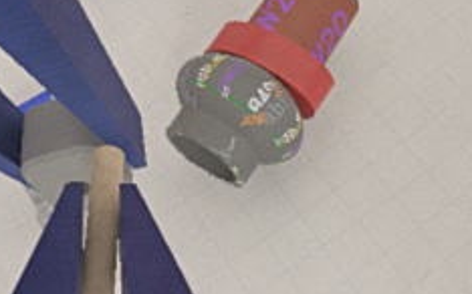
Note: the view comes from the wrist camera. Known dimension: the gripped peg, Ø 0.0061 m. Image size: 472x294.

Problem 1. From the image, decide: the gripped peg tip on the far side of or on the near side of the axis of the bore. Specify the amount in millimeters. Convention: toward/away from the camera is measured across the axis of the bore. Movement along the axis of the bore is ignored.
24 mm to the near side
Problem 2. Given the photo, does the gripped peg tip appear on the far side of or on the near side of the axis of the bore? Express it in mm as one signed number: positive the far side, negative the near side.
-24
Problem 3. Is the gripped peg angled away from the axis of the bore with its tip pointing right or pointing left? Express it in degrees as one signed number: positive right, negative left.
4.4
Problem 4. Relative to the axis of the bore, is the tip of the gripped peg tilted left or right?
Right
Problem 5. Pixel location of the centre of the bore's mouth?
[77, 190]
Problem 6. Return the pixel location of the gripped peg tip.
[108, 155]
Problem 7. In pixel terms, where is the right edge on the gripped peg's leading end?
[123, 156]
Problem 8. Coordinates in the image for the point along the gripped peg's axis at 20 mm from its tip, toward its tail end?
[101, 241]
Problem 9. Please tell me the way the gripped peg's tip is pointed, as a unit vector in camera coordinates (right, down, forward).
[0.09, -0.71, 0.70]
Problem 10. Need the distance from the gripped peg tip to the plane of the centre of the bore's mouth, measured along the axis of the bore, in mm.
8
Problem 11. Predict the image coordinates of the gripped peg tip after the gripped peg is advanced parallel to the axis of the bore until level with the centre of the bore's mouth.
[107, 124]
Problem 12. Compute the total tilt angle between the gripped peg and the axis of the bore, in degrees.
5.1
